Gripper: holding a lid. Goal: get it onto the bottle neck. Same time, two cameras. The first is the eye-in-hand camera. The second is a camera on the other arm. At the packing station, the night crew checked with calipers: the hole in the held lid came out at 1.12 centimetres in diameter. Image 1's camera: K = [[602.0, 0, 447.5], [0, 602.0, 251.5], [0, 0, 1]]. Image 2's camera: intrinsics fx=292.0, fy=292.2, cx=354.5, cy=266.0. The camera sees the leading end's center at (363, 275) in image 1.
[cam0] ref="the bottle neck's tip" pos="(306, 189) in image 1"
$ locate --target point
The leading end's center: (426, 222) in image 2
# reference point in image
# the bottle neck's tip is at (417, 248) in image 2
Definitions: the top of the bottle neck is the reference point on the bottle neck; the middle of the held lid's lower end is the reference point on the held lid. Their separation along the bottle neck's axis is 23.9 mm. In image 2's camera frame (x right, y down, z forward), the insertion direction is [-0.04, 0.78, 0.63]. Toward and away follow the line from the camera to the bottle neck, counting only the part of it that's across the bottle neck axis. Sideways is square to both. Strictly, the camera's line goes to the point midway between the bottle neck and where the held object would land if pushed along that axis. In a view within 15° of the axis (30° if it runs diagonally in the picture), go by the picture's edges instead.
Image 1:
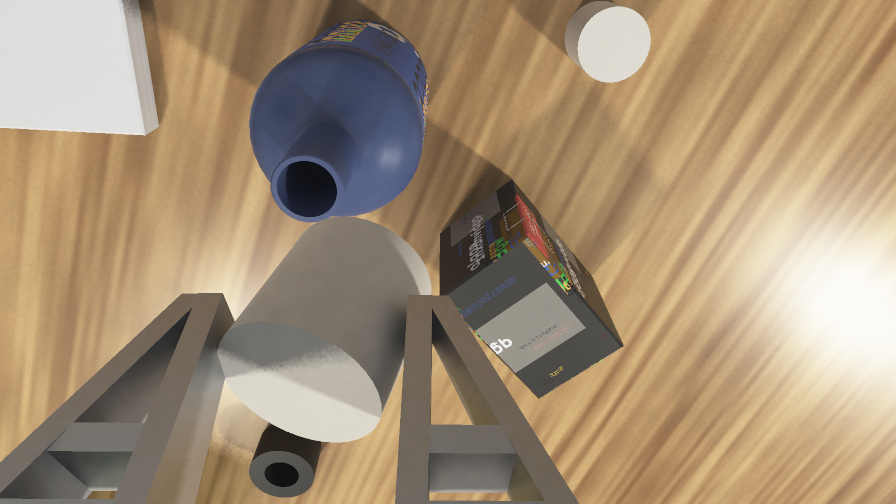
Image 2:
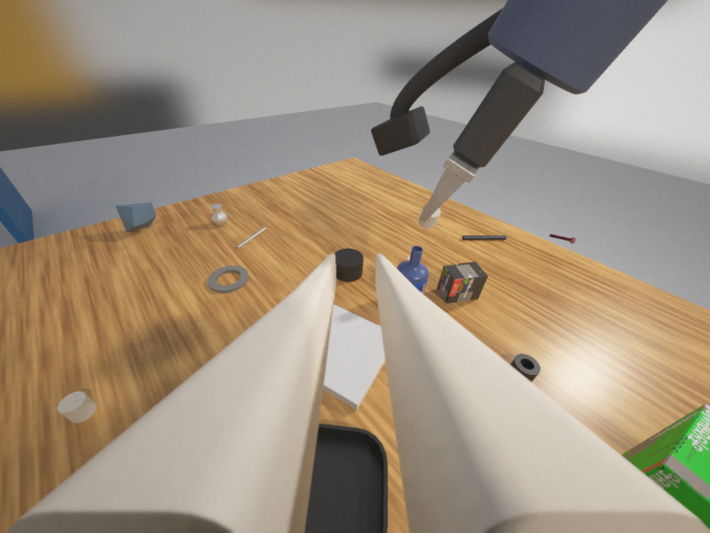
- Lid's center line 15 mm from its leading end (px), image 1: (305, 375)
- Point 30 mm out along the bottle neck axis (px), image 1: (247, 294)
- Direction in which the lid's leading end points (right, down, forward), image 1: [0.26, -0.59, 0.76]
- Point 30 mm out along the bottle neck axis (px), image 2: (423, 221)
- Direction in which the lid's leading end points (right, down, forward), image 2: [-0.08, 0.53, 0.84]
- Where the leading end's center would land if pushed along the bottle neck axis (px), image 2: (421, 243)
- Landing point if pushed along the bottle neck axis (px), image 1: (382, 196)

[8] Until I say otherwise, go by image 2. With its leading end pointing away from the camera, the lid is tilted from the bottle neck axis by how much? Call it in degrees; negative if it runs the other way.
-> 17

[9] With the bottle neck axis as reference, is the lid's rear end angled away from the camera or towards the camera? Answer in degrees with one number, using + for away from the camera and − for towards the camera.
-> -17

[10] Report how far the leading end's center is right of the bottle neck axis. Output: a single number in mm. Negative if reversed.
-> 3

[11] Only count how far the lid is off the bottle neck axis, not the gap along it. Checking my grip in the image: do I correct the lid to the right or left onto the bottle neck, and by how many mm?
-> Left, 3 mm

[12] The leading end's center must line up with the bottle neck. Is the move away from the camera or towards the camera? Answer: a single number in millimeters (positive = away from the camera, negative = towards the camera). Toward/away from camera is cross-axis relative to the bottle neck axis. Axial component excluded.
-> -11

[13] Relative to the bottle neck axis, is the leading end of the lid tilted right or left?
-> Left

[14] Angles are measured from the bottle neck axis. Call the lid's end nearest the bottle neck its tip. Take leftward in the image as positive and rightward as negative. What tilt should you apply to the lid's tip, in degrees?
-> -8°

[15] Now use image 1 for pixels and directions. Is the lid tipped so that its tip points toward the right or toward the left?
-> Its tip points toward the right.
